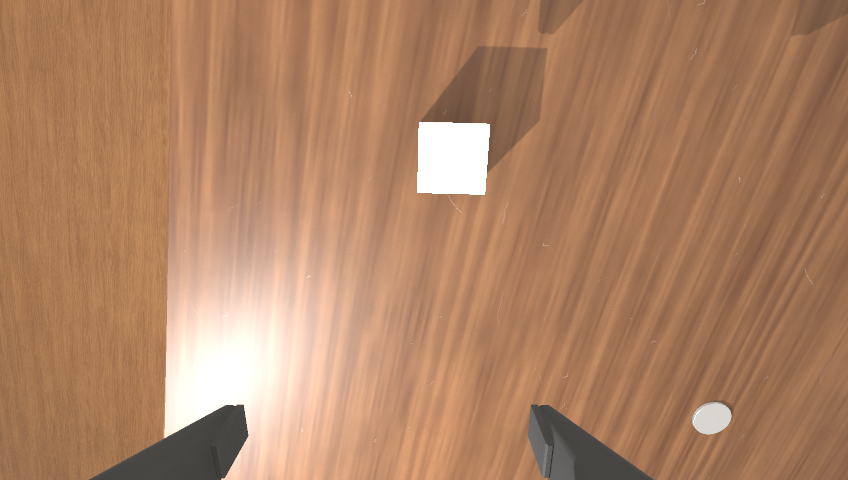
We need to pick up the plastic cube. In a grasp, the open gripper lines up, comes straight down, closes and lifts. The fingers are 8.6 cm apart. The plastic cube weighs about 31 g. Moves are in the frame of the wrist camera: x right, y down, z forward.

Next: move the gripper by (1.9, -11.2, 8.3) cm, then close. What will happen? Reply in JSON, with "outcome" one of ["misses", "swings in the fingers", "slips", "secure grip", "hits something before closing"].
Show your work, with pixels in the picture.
Open fingertips: (357, 130) and (522, 130)
Their height above the table: 0.6 cm
Way in: clear.
The fingers overlap it by 2.6 cm from their tips.
Width at the pads: 3.2 cm
Once gripped, the pads press on it head-on.
Weight: about 31 g
Center of mass: (450, 156), 1.4 cm horizontally from the middle of where it's gripped
The pads can hold that.
Answer: {"outcome": "secure grip"}

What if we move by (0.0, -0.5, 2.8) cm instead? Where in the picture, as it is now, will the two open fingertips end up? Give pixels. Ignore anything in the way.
(281, 370) and (508, 370)

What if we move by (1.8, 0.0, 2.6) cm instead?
(327, 386) and (557, 386)

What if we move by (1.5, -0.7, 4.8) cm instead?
(333, 350) and (533, 350)
